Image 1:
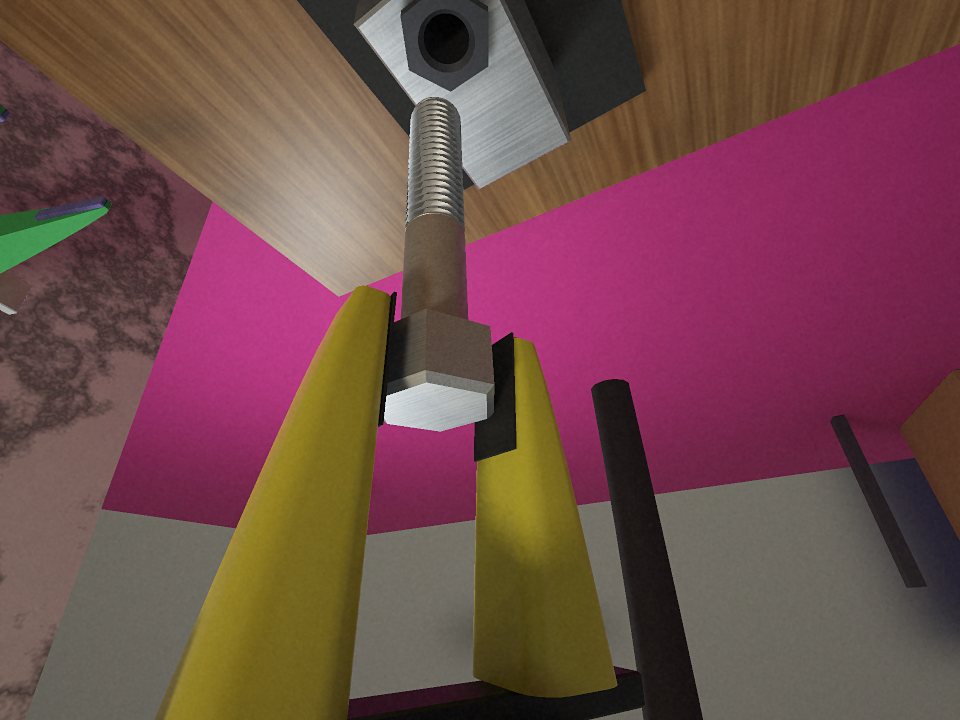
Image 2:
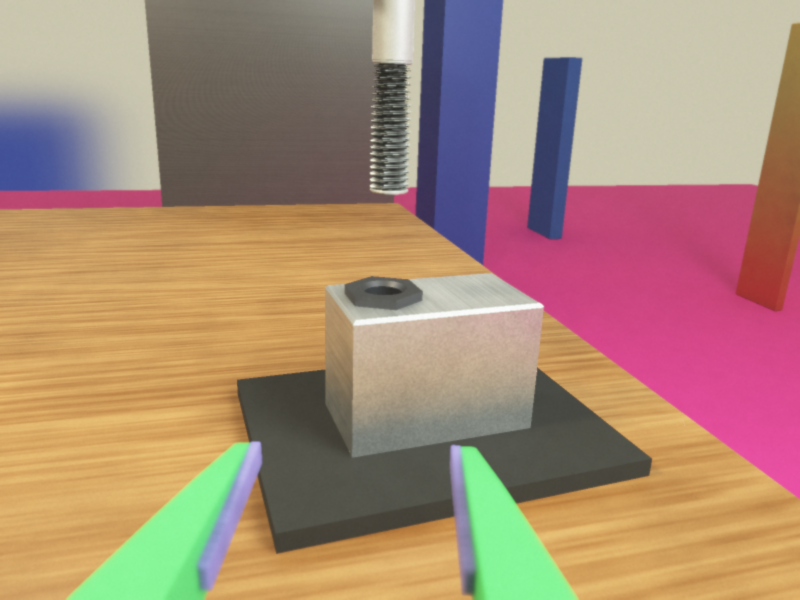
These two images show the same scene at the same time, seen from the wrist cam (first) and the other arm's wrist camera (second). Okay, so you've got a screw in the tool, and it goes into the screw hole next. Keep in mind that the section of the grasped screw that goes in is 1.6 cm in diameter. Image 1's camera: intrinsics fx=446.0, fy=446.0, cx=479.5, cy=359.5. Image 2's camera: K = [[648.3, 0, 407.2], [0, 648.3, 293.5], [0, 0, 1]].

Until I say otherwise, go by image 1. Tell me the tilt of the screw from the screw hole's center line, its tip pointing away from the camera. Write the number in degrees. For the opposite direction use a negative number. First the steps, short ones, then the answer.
If it were straight, the screw would be seen about 32° from end-on
It's seen about 32° from end-on
Its back end leans 32 - 32 = 0°
Answer: 0
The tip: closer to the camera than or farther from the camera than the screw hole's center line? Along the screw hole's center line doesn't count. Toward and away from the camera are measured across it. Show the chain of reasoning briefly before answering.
Image 1: tip at (436,120), screw hole at (446,42)
Image 2: tip at (388,191), screw hole at (383,287)
Let g be the gap along the axis, d the offset away from image 1's camera, and s the offset to the right in image 1
s ≈ -3.7 mm
In image 1 it looks 20.1 mm out along the axis: 0.42 g + 0.91 d + 0.02 s = 20.1
In image 2 it looks 39.1 mm out along the axis: 0.95 g - 0.09 d + 0.3 s = 39.1
Solving: g = 42.6 mm, d = 2.5 mm
Answer: farther
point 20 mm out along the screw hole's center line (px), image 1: (447,73)
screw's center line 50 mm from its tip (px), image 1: (435,236)
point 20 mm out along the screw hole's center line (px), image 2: (384,242)
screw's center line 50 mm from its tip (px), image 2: (392,60)
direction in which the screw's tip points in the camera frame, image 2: [-0.04, 0.95, 0.32]
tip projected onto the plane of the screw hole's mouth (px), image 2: (386,290)
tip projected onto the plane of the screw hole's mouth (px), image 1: (436,49)
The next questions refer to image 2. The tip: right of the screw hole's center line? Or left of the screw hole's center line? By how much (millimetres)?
right, 1.3 mm
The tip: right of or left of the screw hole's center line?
right
